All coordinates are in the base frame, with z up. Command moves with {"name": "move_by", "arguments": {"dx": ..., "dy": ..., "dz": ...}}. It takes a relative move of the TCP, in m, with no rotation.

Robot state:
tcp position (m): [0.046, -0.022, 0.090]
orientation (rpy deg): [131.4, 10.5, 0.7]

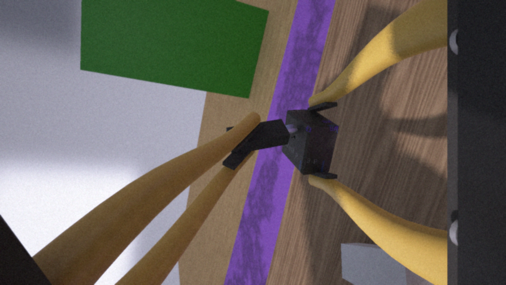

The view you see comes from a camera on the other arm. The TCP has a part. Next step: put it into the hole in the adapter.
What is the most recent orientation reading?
[131.4, 10.5, 0.7]
